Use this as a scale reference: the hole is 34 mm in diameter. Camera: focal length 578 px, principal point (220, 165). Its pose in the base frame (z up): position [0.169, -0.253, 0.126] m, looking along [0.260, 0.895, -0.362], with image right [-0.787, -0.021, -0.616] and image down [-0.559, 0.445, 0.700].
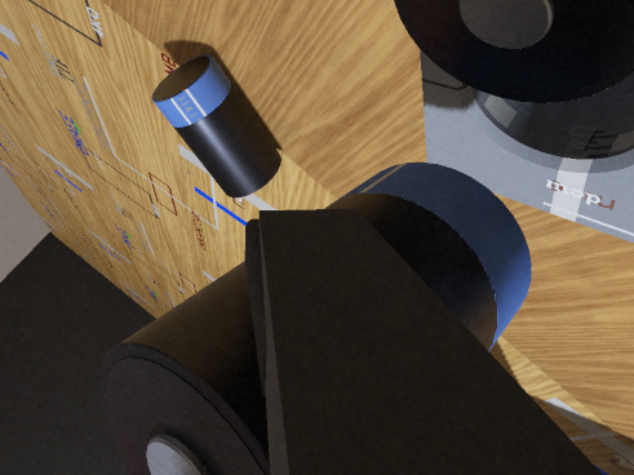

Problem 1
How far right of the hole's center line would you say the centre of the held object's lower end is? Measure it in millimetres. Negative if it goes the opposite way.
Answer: -4.0
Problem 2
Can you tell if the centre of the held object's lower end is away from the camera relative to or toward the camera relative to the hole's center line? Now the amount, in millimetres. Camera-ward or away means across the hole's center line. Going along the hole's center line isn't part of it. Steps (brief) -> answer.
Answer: Tip at (432, 248), hole at (550, 104)
Gap along the axis ≈ 38.2 mm
Pushed straight in, it lands at (523, 107)
Its miss has a component of 14.3 px away from the camera
Scale that way ≈ 3.58 px/mm
Offset = 14.3 / 3.58 = 4.0 mm
So: Away, 4.0 mm
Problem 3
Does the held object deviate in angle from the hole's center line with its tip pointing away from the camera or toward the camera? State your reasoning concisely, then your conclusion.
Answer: If it were straight, the held object would be seen about 63° from end-on
It's seen about 37° from end-on
Its rear end leans 63 - 37 = 26° toward the camera, so its tip points away from the camera
So: Away
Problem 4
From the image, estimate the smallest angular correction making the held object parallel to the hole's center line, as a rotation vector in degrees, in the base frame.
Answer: [-26, -11, 0]
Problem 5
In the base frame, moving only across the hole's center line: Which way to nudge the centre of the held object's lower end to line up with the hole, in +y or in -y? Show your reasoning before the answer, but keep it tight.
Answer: Move right ≈ 4.0 mm, along [-0.99, -0.13, 0.00]
Move away from the camera ≈ -4.0 mm, along [-0.13, 0.99, 0.00]
y: 4.0 × -0.13 + -4.0 × 0.99 = -4.5 mm
So: -y
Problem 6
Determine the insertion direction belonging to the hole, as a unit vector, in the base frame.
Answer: [0.00, 0.00, -1.00]
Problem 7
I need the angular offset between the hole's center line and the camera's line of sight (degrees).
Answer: 47°
